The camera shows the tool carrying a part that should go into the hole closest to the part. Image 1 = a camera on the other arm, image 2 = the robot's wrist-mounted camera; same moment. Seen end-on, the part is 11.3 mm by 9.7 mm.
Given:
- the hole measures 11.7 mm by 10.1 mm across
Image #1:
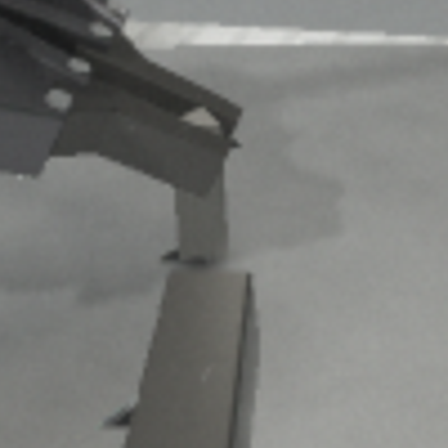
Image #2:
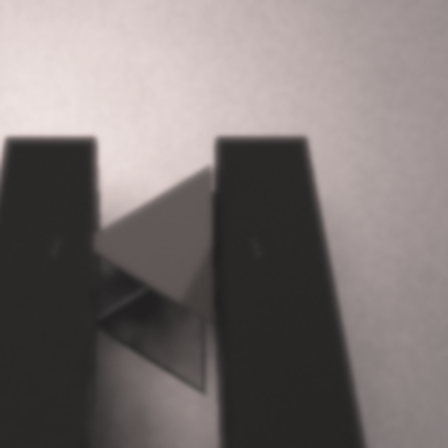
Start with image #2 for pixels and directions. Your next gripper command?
Tilt the part's top 2 degrees to the right, pivoting on its tip. Shift the part 1.3 mm to the left and 5.2 mm toward the bottom of the picture. Then guide it straight in.
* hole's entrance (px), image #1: (185, 253)
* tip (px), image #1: (207, 251)
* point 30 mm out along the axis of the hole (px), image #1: (174, 133)
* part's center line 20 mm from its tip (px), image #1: (200, 169)
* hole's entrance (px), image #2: (165, 322)
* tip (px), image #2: (178, 263)
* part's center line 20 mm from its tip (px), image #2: (172, 251)
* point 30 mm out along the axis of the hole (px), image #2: (167, 317)
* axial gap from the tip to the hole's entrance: 1.3 mm
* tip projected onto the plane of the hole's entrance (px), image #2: (178, 264)
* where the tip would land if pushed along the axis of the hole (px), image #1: (207, 256)
